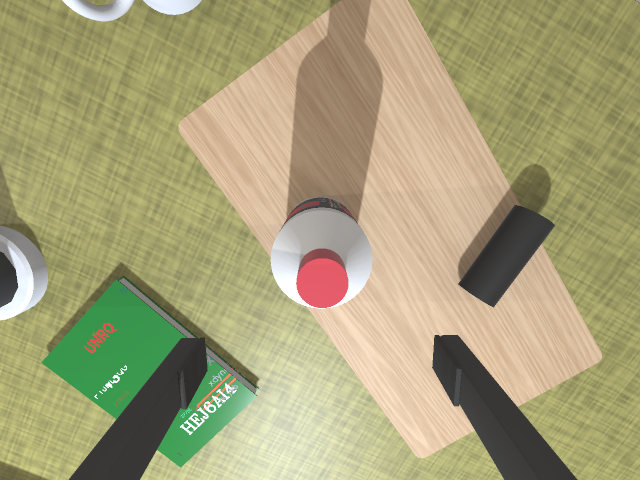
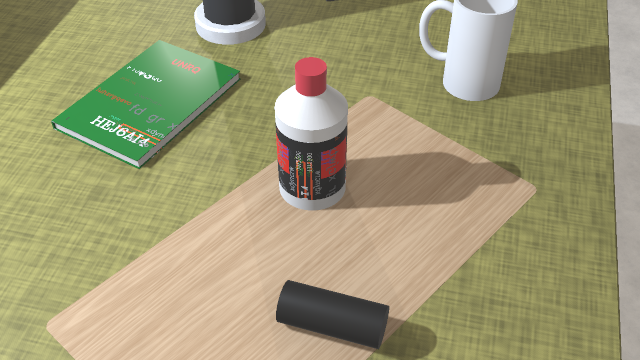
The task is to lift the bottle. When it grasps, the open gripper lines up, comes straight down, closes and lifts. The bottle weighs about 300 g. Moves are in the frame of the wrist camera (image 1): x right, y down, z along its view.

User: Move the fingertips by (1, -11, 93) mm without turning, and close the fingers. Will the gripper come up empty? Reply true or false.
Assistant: false

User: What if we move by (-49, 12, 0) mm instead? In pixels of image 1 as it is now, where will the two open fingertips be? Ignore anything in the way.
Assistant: (34, 396) and (261, 394)

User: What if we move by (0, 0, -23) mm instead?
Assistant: (172, 388) and (467, 384)

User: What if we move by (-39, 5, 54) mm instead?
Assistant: (158, 324) and (303, 322)

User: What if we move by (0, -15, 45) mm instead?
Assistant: (242, 281) and (397, 279)

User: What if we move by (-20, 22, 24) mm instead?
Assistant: (172, 394) and (353, 392)

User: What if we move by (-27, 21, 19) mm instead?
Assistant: (145, 396) and (335, 394)
